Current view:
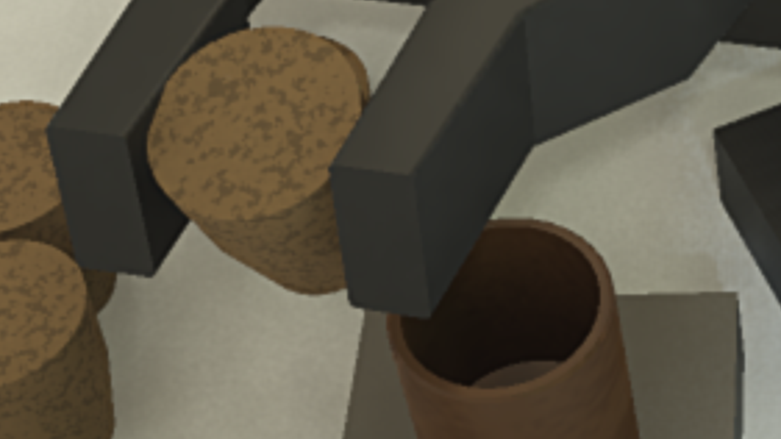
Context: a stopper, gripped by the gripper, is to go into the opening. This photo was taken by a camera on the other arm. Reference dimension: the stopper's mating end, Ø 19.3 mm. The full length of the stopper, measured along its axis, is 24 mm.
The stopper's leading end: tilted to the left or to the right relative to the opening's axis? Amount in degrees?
right, 8°

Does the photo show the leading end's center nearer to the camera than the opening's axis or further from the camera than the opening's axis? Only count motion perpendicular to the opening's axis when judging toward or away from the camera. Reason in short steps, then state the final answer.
Leading end at (325, 229), opening at (500, 304)
Gap along the axis ≈ 1.9 mm
Pushed straight in, it lands at (329, 240)
Its miss has a component of 108.9 px further from the camera
Scale that way ≈ 7.64 px/mm
Offset = 108.9 / 7.64 = 14.3 mm
Answer: further

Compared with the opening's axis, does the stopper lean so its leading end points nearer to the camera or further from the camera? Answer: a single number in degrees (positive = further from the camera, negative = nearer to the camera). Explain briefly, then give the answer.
Leading end at (325, 229)
20 mm back along its center line: (265, 138)
If it were straight, that would be at (285, 97)
The difference has a component of 29.8 px nearer to the camera
At about 7.51 px/mm, that's 29.8 / 7.51 = 4.0 mm
Its top leans asin(4.0 / 20) = 12° that way, so its leading end points further from the camera
Answer: 12

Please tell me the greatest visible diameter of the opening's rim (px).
203 px

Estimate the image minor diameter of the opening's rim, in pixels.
158 px

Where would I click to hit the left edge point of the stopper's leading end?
(257, 253)

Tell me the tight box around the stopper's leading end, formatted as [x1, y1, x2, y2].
[255, 164, 395, 295]

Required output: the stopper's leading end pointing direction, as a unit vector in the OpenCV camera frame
[0.12, 0.54, 0.84]

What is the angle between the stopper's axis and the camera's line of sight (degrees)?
31°
